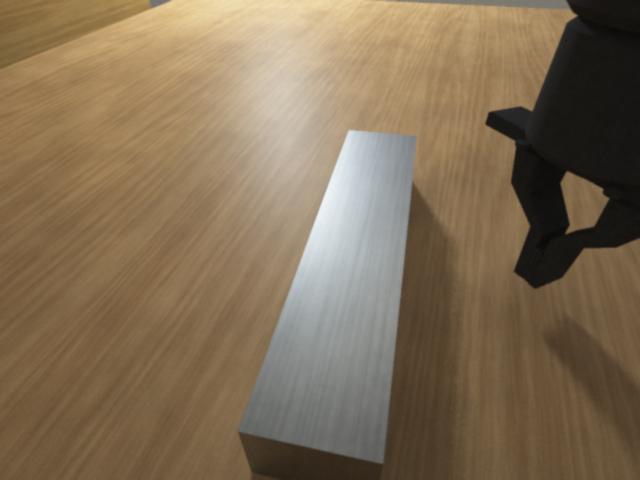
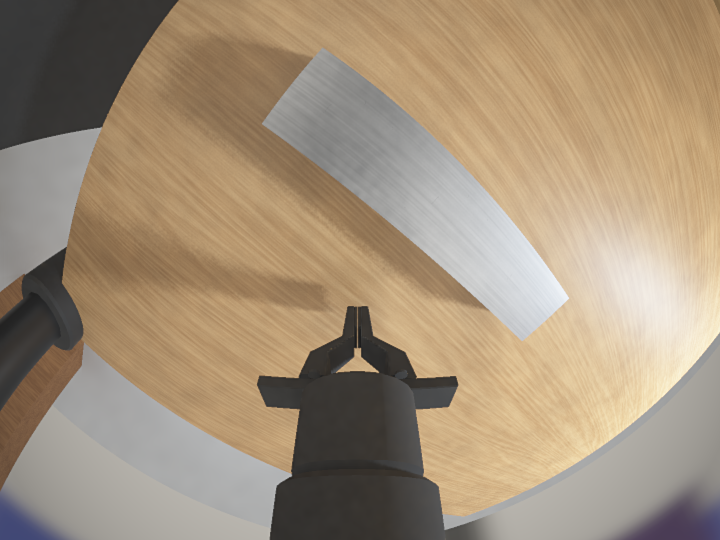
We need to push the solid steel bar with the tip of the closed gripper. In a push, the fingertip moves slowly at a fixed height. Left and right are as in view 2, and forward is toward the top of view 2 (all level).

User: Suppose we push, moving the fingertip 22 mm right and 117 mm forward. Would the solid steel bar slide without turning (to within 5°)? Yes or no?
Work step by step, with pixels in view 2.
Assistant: The push goes from (357, 317) to (408, 95).
In view 2, it goes mostly up.
The center of mass is at (447, 213).
The push's line passes left of the center of mass.
Pushing up, left of the center of mass, turns it clockwise.
Answer: No

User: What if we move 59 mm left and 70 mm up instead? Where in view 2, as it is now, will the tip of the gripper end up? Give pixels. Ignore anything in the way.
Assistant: (216, 412)
